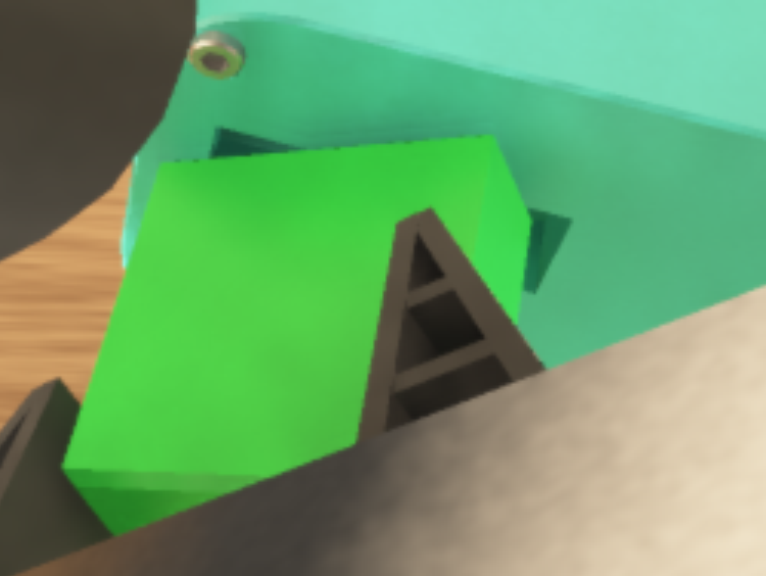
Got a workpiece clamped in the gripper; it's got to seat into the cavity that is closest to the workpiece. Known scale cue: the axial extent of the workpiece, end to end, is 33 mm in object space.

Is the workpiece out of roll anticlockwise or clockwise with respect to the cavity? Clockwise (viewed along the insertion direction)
anticlockwise
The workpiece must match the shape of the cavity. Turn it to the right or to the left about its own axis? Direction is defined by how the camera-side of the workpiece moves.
right
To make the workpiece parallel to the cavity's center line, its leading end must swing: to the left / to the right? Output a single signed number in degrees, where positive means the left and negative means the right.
0
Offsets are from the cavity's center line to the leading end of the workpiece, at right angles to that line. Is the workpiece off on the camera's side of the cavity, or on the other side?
the camera's side
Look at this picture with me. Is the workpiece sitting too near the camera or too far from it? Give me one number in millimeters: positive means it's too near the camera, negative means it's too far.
+3.4 mm
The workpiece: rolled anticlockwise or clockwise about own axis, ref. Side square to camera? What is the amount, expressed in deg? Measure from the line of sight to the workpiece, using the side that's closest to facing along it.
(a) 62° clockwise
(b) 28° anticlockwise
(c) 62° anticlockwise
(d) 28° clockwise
b
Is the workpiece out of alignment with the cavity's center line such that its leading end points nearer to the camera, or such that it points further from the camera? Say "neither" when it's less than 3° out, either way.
neither
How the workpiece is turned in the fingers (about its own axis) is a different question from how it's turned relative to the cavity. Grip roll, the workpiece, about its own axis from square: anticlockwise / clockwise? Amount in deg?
14° clockwise
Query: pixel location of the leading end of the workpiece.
(340, 182)
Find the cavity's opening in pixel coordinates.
(376, 210)
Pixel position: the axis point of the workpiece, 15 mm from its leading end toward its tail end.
(306, 327)
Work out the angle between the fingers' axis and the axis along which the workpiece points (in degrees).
22
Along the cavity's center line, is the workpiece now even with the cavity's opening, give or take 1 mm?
yes
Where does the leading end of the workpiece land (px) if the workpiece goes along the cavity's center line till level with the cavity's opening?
(341, 177)
